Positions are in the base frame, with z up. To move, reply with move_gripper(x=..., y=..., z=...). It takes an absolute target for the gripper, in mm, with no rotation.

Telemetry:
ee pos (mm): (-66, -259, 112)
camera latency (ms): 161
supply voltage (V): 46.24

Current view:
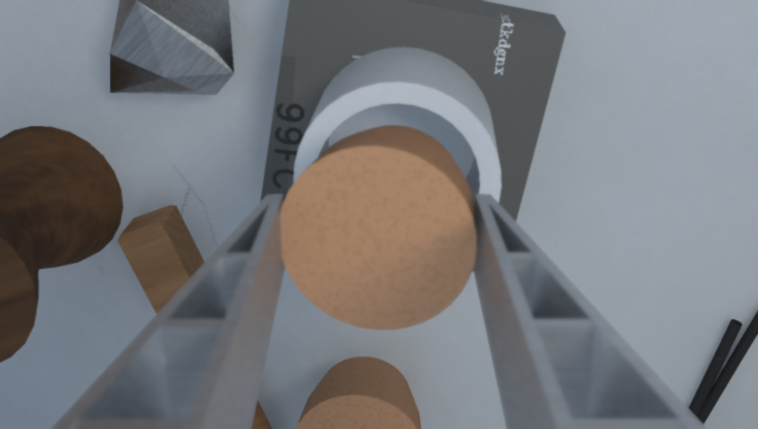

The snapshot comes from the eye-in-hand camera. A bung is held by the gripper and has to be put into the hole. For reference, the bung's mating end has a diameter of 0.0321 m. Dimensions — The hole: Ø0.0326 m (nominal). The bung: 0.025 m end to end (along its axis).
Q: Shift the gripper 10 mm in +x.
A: move_gripper(x=-56, y=-259, z=112)
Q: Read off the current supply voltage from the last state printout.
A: 46.24 V
